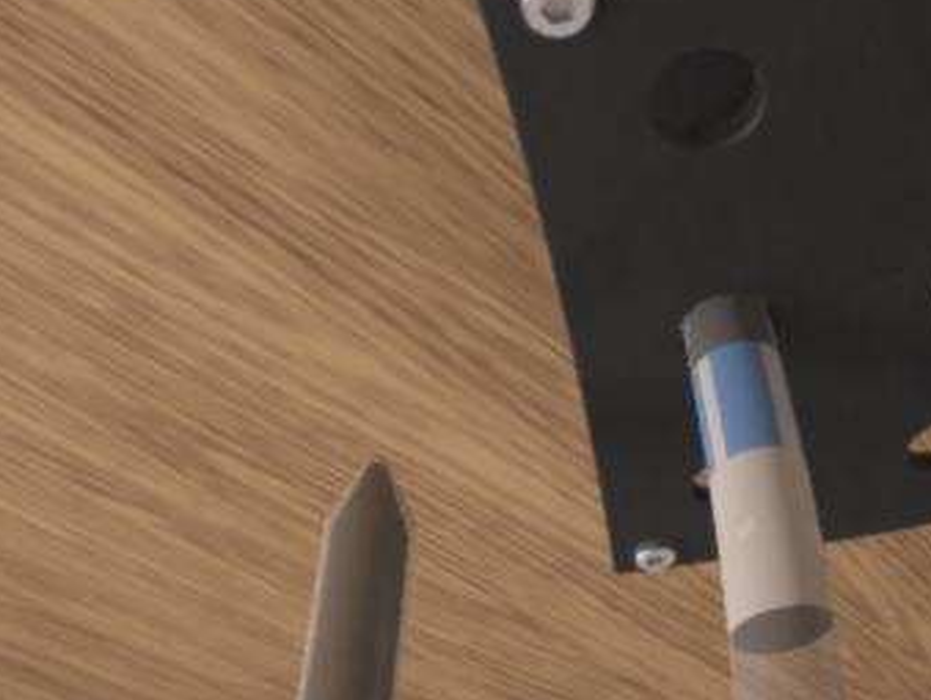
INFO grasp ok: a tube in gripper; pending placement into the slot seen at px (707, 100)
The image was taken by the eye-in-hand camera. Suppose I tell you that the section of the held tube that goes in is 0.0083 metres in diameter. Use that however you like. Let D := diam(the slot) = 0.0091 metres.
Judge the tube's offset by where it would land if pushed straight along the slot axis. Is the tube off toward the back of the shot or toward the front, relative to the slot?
Toward the back
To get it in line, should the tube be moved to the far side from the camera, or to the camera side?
To the camera side, 32 mm.
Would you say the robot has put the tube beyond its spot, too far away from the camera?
Yes
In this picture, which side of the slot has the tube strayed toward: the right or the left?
It has strayed toward the left.
